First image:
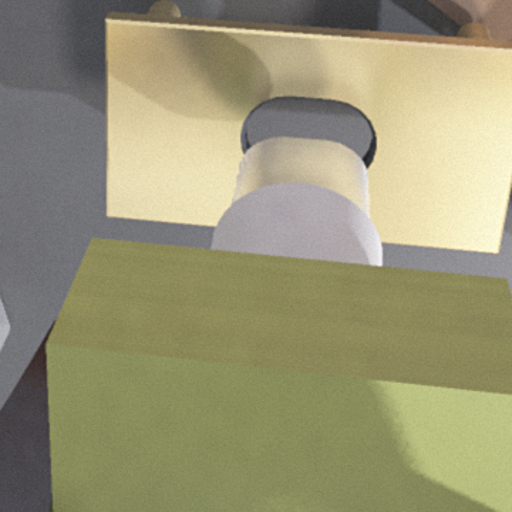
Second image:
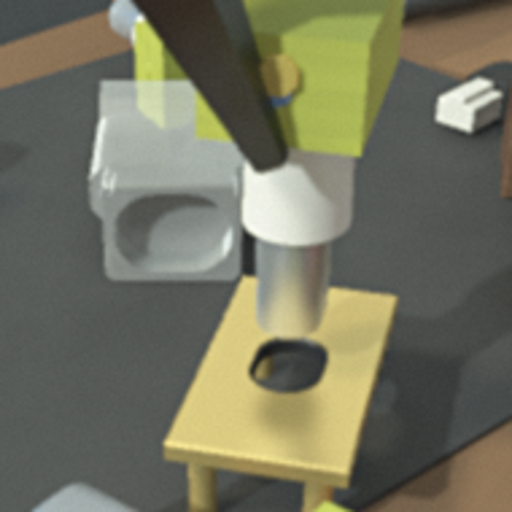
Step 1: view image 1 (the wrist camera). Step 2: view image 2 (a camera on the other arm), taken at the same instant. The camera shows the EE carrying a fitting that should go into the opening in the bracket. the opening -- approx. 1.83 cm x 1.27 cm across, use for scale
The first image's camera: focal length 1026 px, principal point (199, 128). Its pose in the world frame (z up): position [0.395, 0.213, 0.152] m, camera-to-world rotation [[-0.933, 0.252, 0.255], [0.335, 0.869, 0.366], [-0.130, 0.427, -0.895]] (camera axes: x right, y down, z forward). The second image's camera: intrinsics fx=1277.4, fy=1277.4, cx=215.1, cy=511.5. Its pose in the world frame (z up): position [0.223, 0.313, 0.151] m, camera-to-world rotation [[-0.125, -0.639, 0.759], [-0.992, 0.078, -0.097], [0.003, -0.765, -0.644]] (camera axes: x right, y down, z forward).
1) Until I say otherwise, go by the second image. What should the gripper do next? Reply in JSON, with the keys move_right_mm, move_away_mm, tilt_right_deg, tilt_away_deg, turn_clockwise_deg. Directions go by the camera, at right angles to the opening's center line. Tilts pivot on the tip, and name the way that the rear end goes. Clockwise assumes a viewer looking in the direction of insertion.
{"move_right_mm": -0.1, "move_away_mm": -0.3, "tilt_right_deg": 0, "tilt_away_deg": 0, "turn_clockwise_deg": 0}
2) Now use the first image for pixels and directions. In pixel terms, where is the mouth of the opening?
(308, 142)
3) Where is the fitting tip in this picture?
(302, 176)
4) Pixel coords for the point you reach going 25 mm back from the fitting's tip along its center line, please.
(293, 279)
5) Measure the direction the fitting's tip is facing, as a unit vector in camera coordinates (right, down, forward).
[0.13, -0.42, 0.90]
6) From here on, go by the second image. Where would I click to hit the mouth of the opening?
(289, 363)
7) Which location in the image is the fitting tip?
(291, 314)
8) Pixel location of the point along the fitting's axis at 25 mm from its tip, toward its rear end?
(298, 185)
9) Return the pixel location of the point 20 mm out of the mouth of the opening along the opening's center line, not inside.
(293, 268)
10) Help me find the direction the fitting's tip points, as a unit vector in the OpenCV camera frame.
[-0.01, 0.77, 0.64]
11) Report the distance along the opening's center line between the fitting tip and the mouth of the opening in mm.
10 mm
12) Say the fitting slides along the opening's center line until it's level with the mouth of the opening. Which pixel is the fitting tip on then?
(289, 362)
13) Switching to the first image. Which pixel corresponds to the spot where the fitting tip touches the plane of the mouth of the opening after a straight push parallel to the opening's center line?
(305, 141)
